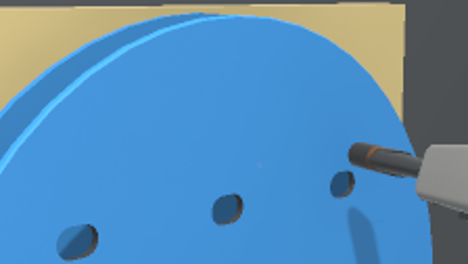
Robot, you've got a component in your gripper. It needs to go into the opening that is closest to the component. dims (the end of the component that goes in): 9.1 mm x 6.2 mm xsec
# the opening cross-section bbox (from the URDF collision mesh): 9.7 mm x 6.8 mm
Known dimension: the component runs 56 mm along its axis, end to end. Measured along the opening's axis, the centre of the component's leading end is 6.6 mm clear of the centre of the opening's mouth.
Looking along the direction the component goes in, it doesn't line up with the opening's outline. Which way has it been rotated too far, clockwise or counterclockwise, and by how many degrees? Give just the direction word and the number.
clockwise 12
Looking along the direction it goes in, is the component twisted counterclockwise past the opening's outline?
No.
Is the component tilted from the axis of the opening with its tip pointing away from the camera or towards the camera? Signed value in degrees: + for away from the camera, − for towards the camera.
+14
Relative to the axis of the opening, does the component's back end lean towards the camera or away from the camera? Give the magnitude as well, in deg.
14 degrees towards
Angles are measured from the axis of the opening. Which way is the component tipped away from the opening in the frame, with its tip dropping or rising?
rising
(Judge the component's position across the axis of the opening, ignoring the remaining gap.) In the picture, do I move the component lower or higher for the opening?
Move it lower in the picture.
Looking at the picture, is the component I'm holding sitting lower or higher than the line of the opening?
higher
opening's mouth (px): (342, 184)
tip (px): (361, 154)
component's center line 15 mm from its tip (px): (399, 164)
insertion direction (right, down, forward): [-0.76, -0.12, 0.63]
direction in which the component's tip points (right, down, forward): [-0.59, -0.14, 0.80]
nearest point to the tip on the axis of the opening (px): (362, 188)
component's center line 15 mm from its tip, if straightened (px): (410, 162)
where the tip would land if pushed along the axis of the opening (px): (341, 151)
